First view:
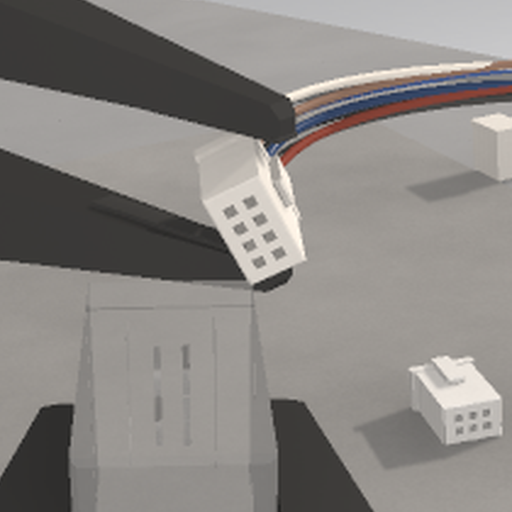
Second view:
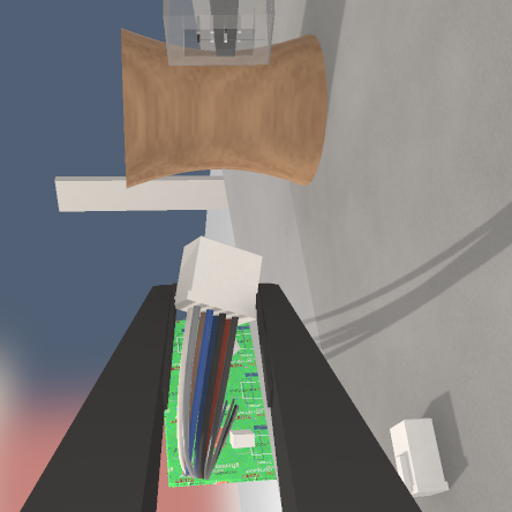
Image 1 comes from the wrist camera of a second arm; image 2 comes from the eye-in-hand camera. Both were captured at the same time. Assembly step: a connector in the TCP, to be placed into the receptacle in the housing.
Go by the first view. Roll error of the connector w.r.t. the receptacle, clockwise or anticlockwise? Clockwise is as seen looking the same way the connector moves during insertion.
Clockwise
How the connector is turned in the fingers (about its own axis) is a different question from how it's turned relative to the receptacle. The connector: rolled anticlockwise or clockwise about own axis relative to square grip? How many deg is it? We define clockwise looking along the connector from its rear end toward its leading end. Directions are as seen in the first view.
Clockwise, 27 degrees
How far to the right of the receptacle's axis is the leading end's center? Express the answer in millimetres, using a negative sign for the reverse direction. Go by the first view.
+12
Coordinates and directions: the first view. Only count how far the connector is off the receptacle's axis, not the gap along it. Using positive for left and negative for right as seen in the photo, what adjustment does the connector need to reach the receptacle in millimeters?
+12 mm
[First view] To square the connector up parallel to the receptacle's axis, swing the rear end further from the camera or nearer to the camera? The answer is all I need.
Further
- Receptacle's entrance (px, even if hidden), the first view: (171, 380)
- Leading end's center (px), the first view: (254, 232)
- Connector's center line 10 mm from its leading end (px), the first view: (249, 197)
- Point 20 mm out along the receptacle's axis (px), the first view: (170, 305)
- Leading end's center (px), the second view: (223, 250)
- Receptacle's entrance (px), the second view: (219, 42)
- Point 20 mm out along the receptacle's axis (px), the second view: (220, 123)
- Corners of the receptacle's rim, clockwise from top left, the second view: (182, 29), (255, 28), (253, 55), (184, 56)
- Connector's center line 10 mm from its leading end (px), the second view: (216, 293)
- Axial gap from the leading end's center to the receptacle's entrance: 44 mm
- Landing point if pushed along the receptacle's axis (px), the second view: (219, 75)
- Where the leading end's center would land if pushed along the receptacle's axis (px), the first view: (280, 379)
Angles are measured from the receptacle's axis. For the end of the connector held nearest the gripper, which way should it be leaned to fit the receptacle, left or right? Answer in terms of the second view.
right
